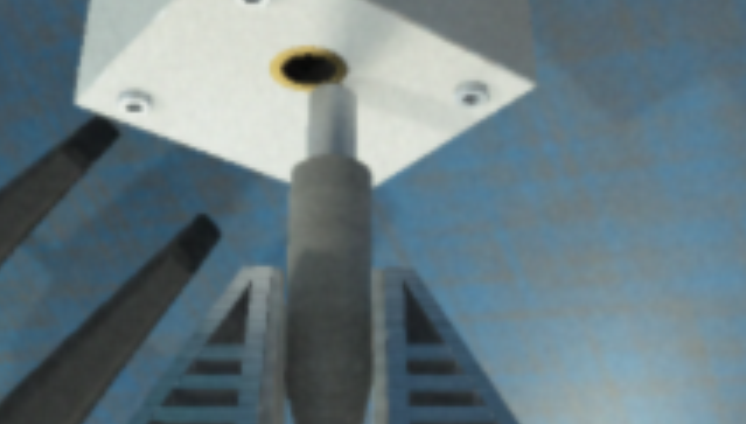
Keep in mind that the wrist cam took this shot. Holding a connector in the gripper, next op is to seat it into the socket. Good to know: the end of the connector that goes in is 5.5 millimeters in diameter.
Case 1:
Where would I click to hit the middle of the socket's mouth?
(308, 69)

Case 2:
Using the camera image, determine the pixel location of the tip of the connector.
(332, 92)

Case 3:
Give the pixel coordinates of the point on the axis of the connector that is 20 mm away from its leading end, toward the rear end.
(330, 250)

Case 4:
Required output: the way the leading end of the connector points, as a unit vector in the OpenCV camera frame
[0.00, -0.91, 0.41]

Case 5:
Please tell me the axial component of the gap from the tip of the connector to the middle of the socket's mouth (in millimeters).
2

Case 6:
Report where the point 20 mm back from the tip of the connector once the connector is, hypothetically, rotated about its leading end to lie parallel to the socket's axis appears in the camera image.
(330, 250)

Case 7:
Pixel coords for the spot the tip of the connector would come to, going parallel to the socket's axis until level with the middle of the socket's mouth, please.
(332, 79)

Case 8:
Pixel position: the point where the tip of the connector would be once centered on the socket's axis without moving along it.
(308, 82)

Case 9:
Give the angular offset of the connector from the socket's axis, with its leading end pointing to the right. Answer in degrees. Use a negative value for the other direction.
0

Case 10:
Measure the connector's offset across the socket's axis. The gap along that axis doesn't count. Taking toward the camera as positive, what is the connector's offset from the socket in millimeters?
-2 mm

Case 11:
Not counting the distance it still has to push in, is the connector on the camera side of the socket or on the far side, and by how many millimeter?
On the far side, 2 mm.

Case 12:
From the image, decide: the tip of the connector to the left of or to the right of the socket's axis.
right

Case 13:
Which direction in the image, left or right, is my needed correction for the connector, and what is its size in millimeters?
Left, 3 mm
